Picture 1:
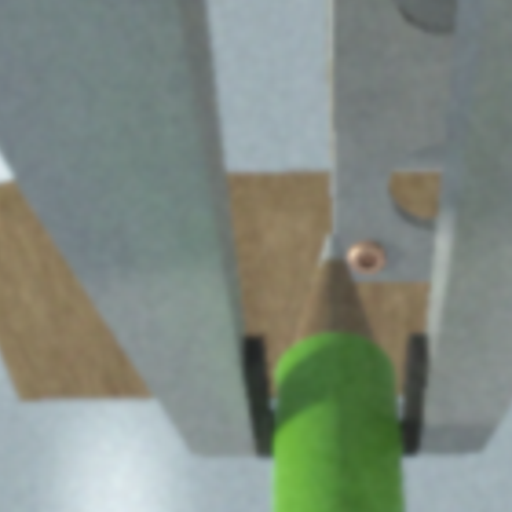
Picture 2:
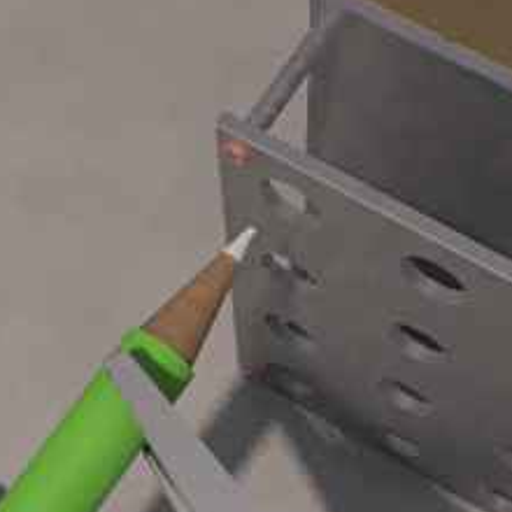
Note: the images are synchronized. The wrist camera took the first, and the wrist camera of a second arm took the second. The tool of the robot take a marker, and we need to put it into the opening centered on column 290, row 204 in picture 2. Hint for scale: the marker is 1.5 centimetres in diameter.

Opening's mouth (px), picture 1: (438, 188)
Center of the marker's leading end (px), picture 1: (332, 238)
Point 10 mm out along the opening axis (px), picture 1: (443, 223)
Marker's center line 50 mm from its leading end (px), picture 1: (338, 491)
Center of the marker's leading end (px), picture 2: (252, 229)
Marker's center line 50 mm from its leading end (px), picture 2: (99, 437)
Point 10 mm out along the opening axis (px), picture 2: (264, 241)
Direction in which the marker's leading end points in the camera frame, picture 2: [0.56, -0.79, 0.26]
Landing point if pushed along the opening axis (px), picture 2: (295, 167)
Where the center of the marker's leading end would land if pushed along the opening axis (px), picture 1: (332, 182)
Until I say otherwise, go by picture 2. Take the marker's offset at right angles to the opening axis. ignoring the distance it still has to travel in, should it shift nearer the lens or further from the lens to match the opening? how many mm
further from the lens, 15.8 mm
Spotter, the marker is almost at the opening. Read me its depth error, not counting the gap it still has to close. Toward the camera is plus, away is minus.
+15.8 mm
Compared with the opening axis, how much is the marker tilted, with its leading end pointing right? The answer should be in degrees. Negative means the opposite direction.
1
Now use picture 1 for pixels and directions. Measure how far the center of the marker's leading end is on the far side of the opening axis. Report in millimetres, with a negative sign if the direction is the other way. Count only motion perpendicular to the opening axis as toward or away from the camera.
-2.4
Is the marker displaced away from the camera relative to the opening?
No
